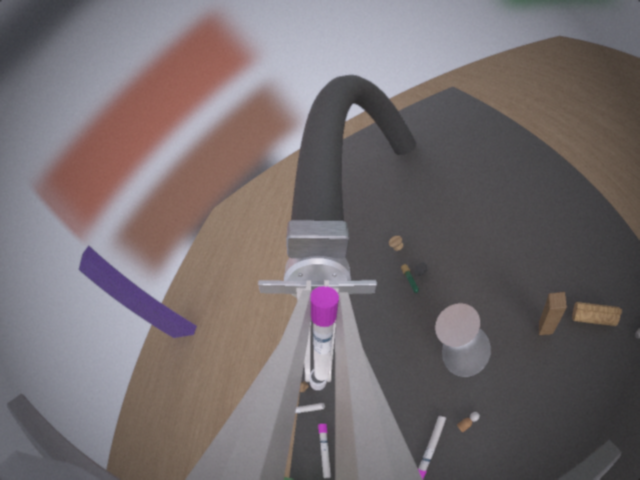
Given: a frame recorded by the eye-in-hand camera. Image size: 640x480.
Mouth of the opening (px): [318, 376]
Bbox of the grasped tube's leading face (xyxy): [315, 369, 328, 380]
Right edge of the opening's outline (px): [326, 376]
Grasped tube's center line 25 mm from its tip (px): [322, 359]
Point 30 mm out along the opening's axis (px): [319, 369]
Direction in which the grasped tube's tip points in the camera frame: [-0.01, 0.80, 0.61]
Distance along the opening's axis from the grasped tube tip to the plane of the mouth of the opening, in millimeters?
Hard to tell from nearly end-on: roughly 4 to 23 mm. A side view would settle it.
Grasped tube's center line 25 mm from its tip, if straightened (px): [322, 368]
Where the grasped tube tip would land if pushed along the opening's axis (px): [321, 376]
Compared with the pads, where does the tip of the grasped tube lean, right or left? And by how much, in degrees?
1° right
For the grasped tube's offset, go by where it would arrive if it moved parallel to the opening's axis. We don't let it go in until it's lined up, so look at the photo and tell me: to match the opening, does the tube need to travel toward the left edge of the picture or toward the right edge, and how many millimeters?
Toward the left edge, 2 mm
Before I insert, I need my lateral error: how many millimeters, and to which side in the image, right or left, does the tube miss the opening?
2 mm, right
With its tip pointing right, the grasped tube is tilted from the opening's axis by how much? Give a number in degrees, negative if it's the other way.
0
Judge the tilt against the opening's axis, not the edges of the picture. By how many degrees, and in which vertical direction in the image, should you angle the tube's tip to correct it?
13° up
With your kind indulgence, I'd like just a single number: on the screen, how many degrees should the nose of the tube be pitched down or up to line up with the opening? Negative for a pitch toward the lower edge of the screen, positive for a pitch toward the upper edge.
+13°
